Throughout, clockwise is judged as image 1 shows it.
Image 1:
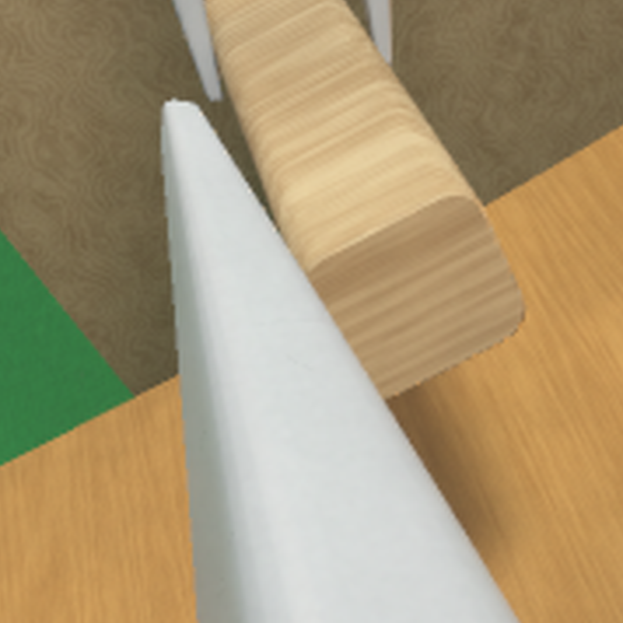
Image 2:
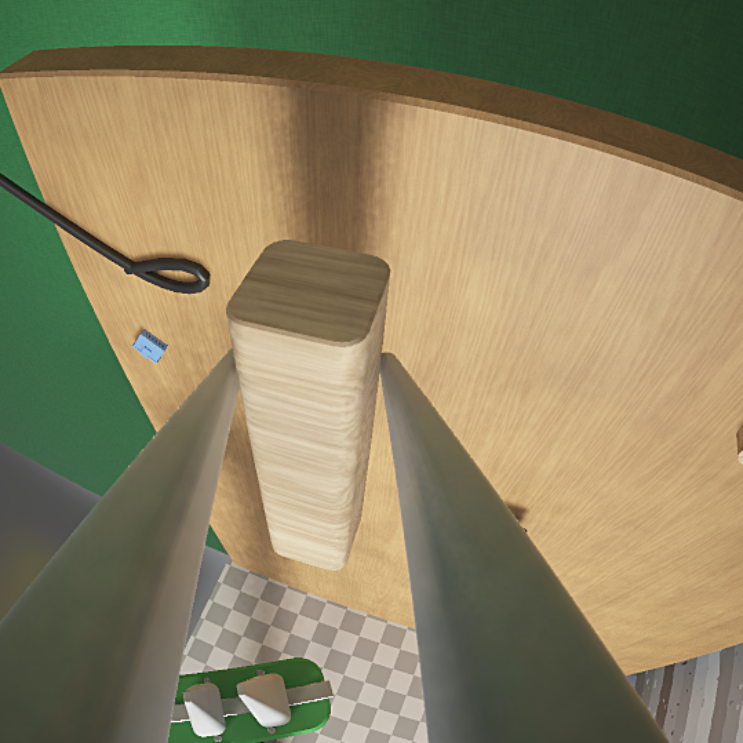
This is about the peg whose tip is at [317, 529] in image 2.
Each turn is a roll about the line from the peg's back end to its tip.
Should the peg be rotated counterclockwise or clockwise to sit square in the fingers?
Clockwise
